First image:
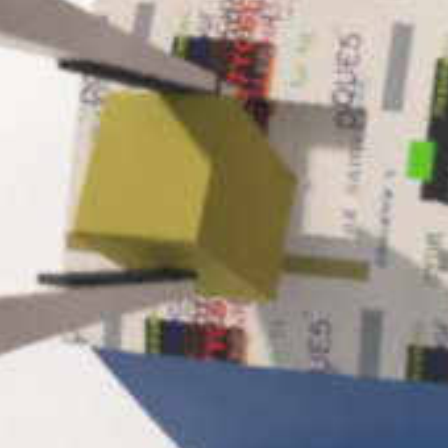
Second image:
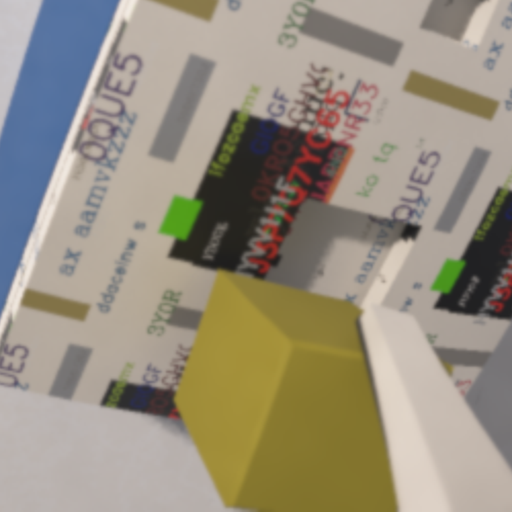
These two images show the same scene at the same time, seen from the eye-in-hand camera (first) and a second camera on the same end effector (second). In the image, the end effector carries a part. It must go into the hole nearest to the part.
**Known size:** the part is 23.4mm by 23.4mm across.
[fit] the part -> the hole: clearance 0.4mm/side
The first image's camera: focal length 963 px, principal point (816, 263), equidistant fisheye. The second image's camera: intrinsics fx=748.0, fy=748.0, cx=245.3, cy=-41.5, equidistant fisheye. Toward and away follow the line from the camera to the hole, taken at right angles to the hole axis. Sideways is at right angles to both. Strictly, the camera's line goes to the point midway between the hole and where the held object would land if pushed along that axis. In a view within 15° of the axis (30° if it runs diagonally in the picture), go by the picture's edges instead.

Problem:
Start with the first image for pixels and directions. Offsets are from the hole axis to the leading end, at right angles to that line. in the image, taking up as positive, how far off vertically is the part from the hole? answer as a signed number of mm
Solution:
-12.3 mm
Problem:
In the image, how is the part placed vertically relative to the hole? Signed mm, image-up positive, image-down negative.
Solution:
-12.3 mm
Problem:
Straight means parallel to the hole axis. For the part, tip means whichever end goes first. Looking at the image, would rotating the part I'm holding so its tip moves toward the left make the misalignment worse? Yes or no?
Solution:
No
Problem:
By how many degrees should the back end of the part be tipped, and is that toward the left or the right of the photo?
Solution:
5.0°, toward the right.
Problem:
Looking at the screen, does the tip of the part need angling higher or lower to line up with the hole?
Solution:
Higher
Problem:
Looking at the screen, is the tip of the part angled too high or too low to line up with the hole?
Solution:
Too low
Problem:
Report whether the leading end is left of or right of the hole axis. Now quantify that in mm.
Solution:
left, 11.9 mm
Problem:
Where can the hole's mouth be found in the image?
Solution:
(298, 166)
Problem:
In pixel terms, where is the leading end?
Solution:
(229, 235)
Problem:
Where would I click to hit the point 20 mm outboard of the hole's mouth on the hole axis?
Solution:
(273, 161)
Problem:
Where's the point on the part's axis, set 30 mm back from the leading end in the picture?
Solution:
(162, 176)
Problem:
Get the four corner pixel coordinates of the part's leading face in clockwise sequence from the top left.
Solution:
(189, 174), (294, 181), (273, 300), (166, 290)
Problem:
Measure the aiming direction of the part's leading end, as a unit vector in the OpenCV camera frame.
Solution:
[-0.21, 0.27, 0.94]
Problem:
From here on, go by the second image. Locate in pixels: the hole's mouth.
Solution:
(335, 272)
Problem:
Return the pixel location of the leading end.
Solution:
(262, 350)
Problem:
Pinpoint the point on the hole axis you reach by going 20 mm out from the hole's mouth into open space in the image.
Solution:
(384, 341)
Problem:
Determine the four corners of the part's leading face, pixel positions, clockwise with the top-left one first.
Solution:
(219, 272), (343, 302), (301, 419), (178, 395)
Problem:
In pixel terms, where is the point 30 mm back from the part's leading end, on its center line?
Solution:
(329, 424)
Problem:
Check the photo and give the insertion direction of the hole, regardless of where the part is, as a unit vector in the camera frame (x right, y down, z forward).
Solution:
[-0.26, -0.18, 0.95]
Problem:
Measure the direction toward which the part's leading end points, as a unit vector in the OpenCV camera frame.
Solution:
[-0.26, 0.16, 0.95]
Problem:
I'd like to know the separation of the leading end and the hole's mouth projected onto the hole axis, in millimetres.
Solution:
7.2 mm
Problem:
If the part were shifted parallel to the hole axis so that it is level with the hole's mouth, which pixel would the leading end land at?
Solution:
(250, 324)
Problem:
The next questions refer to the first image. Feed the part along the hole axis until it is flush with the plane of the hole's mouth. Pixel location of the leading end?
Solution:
(240, 234)
